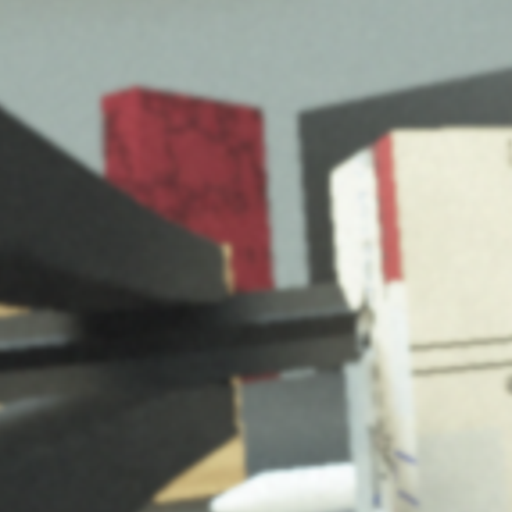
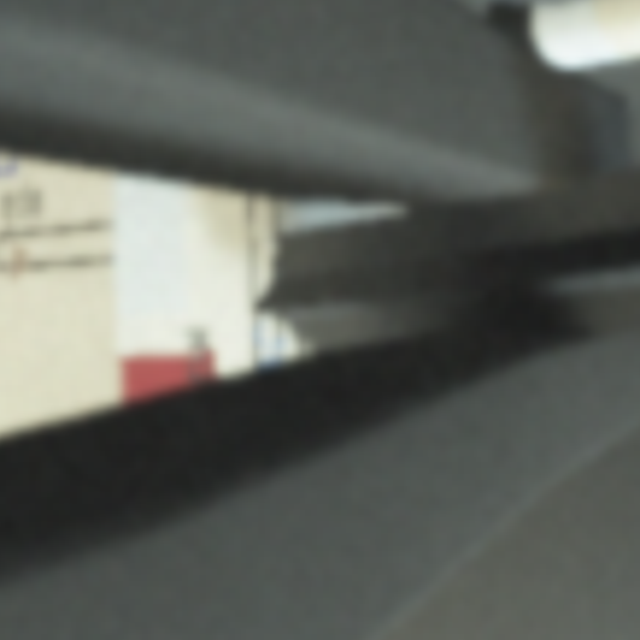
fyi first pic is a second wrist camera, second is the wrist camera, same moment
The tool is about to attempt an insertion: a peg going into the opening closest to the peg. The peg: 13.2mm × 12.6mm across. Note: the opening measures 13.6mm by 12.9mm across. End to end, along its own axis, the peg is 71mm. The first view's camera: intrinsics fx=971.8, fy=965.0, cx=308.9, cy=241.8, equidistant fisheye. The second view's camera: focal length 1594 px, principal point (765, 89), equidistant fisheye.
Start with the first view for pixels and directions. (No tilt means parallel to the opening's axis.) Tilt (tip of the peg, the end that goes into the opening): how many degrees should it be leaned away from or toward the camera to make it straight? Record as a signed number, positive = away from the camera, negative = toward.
-8°
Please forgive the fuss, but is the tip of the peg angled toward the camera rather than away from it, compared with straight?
No
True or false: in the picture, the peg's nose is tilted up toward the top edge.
True
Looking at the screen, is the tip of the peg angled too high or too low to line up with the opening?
Too high
